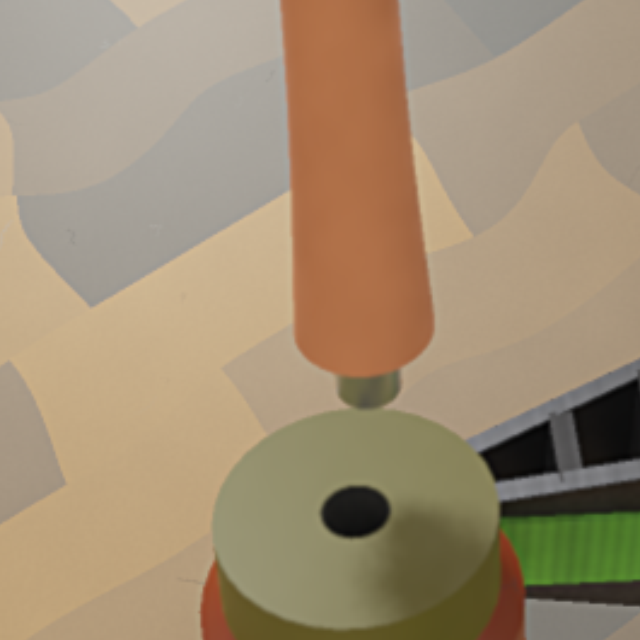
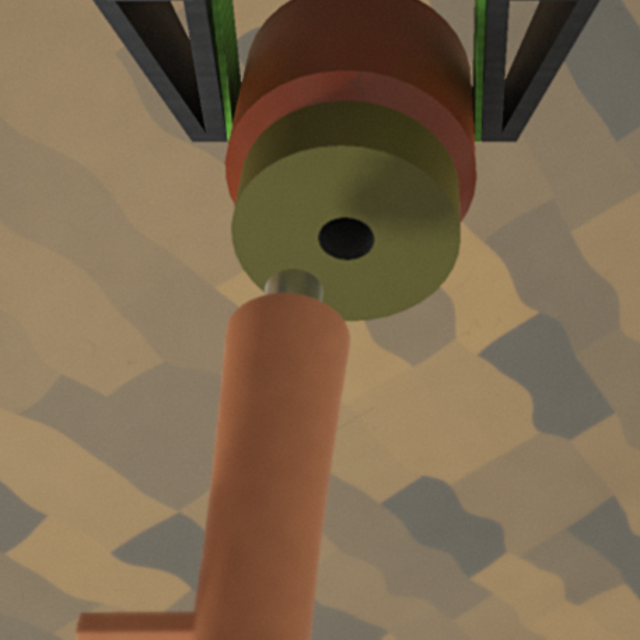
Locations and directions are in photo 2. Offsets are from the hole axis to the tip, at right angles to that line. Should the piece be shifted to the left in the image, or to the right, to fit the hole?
It should be shifted to the right.
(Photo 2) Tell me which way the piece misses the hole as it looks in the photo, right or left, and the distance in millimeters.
Left, 3 millimeters
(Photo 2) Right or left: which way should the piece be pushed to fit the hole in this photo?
It should be pushed to the right.
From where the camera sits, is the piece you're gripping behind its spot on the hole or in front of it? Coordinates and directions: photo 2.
In front
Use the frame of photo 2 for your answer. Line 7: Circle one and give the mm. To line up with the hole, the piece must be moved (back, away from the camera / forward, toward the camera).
Back, away from the camera, 1 mm
